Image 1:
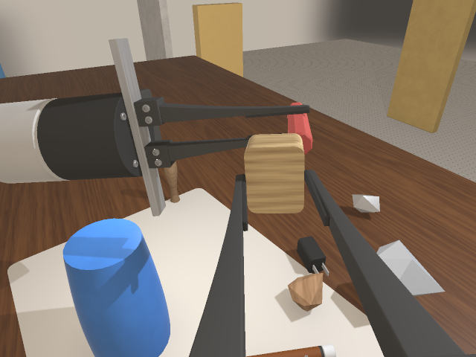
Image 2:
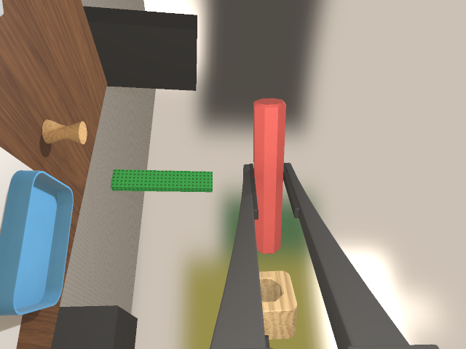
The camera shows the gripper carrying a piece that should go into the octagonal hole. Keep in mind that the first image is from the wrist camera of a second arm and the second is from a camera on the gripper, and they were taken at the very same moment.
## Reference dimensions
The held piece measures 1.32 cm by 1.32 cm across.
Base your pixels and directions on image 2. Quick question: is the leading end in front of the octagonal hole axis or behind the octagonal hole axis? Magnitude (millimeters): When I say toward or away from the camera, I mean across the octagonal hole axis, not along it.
Behind, 13.0 mm
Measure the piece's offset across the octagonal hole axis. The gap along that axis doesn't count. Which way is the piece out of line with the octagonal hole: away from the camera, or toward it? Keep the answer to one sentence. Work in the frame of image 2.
It is out of line away from the camera.
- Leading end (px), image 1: (300,144)
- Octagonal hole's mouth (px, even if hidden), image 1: (276,159)
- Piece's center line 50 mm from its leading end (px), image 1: (297,120)
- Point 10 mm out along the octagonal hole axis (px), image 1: (276,152)
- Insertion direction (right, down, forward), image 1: [-0.13, 0.42, -0.90]
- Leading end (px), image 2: (267,246)
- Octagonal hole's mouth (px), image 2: (266,288)
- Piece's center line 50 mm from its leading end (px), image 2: (268,159)
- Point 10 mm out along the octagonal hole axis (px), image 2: (266,274)
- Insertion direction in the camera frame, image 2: [0.04, 0.90, 0.43]
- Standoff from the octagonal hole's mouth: 16.6 mm
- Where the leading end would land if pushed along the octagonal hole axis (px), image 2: (266,271)
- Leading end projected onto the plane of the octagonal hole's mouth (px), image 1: (301,155)
